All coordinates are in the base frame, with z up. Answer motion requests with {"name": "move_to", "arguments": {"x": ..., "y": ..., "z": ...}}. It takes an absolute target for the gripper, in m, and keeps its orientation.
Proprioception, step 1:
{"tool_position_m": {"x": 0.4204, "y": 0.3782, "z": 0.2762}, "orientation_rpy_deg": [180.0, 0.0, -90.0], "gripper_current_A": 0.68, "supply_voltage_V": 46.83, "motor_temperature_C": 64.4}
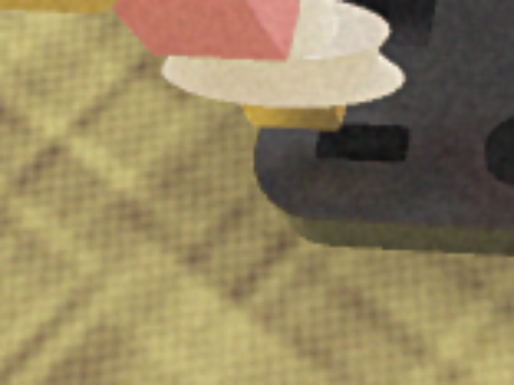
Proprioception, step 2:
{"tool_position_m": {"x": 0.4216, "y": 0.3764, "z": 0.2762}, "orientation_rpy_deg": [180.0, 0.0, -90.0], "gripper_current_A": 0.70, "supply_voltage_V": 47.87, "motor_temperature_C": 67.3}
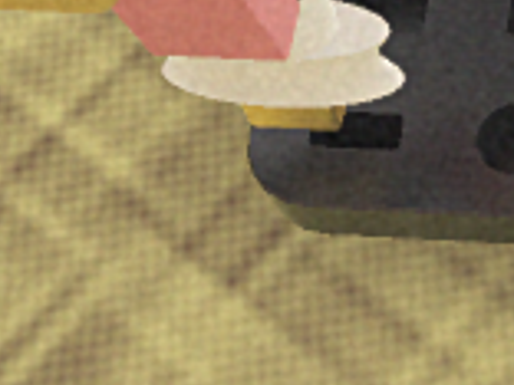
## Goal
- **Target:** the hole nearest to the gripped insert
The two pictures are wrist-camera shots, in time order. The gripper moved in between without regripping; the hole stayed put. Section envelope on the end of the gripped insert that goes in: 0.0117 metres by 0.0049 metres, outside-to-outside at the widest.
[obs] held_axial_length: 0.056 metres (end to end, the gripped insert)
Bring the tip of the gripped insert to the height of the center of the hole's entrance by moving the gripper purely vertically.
{"name": "move_to", "arguments": {"x": 0.4216, "y": 0.3764, "z": 0.2680}}
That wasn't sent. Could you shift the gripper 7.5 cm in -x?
{"name": "move_to", "arguments": {"x": 0.3466, "y": 0.3764, "z": 0.2762}}
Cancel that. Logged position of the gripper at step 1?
{"x": 0.4204, "y": 0.3782, "z": 0.2762}
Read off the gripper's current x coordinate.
0.4216
